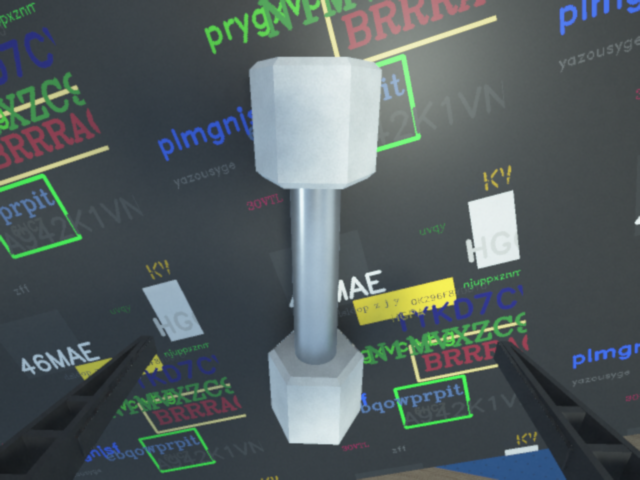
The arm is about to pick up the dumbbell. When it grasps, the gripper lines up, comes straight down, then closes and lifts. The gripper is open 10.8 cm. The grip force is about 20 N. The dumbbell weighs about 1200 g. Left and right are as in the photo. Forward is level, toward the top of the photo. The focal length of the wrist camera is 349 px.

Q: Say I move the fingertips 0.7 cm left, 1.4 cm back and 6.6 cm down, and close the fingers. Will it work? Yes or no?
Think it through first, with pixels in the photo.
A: Open fingertips: (208, 282) and (420, 284)
Their height above the table: 3.0 cm
Way in: clear.
The fingers overlap it by 0.6 cm from their tips.
They meet a corner or a slope.
That's too steep for friction to hold.
Answer: No

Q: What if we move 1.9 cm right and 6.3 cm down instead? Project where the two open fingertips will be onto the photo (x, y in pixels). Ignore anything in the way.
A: (253, 260) and (478, 262)

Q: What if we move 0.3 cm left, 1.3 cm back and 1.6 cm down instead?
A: (174, 343) and (462, 348)
